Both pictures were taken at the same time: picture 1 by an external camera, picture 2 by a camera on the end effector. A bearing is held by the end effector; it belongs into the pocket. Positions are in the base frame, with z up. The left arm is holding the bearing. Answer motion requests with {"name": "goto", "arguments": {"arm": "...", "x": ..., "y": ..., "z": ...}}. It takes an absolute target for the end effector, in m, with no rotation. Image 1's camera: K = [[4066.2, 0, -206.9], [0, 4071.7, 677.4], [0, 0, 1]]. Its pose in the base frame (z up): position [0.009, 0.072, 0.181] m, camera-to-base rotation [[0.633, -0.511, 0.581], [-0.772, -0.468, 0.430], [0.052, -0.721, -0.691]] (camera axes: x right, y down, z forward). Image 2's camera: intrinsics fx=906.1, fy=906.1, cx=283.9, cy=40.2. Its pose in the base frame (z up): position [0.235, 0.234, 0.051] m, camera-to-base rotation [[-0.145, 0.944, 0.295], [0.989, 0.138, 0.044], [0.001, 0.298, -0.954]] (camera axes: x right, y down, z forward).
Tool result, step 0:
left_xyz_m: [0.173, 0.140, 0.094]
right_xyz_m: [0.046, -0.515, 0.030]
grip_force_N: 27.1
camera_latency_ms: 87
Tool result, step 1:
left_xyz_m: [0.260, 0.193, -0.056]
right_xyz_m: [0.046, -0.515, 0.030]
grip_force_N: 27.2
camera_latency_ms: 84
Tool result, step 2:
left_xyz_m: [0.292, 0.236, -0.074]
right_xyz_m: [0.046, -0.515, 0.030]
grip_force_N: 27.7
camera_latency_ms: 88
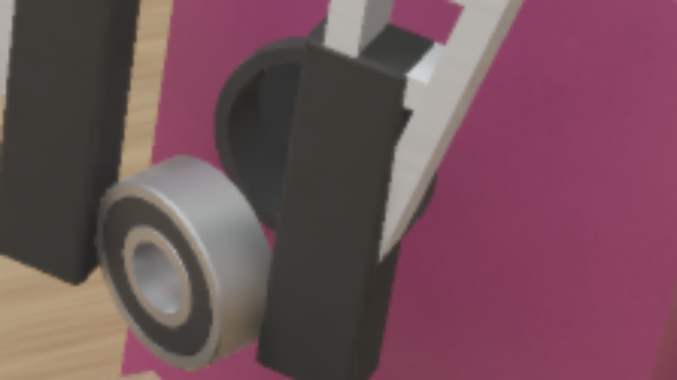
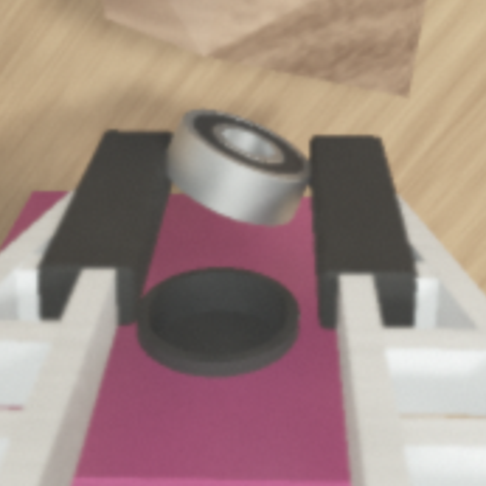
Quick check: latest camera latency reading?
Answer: 88 ms

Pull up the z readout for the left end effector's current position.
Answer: -0.074 m
